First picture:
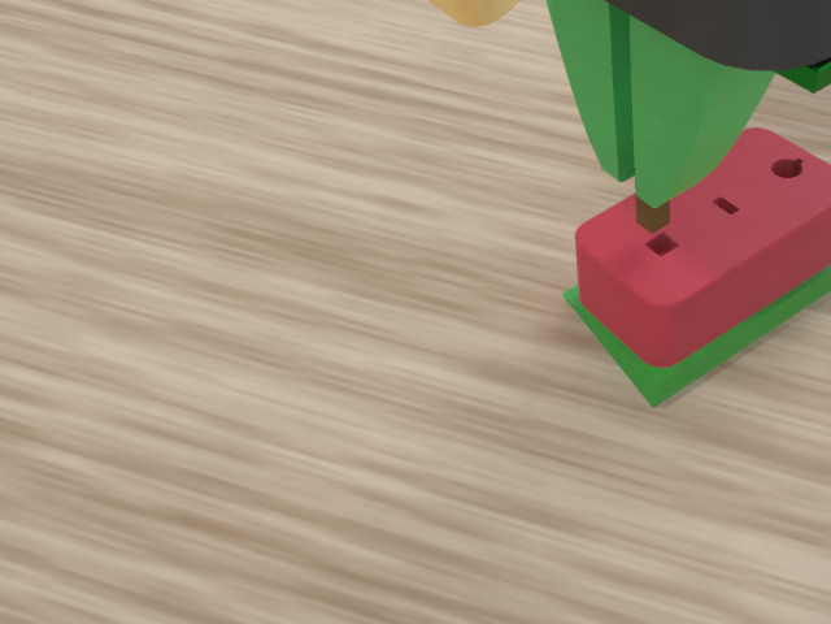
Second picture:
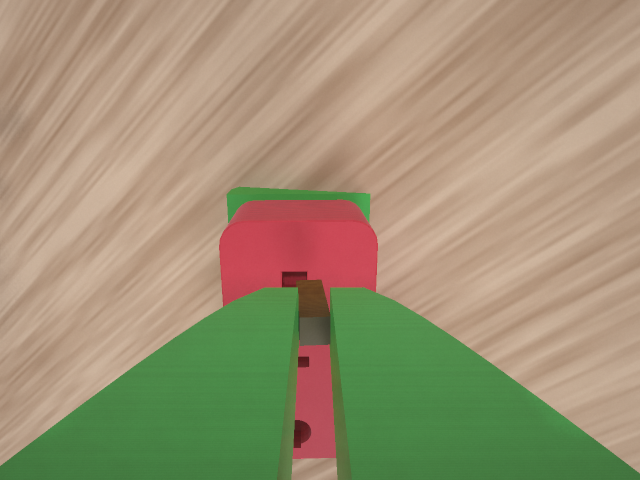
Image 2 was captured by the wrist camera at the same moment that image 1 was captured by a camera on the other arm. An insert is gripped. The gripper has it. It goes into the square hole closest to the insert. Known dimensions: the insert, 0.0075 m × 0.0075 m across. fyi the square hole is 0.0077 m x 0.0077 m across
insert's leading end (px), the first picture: [653, 222]
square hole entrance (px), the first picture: [661, 244]
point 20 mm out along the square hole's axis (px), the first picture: [663, 198]
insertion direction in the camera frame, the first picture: [0.19, 0.65, 0.73]
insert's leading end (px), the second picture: [308, 291]
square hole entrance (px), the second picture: [294, 283]
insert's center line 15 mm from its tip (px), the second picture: [312, 314]
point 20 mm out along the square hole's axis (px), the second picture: [293, 312]
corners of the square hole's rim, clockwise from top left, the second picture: [281, 272], [306, 271], [307, 295], [282, 295]
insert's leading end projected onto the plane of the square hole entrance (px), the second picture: [308, 283]
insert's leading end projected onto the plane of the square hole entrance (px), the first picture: [652, 237]

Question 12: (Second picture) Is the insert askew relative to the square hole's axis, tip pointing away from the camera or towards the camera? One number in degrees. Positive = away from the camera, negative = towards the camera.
0

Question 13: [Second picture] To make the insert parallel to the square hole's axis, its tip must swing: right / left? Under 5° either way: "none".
none

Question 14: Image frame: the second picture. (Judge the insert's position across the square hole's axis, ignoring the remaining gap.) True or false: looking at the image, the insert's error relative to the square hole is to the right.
True

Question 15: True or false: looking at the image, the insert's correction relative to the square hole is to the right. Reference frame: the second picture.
False
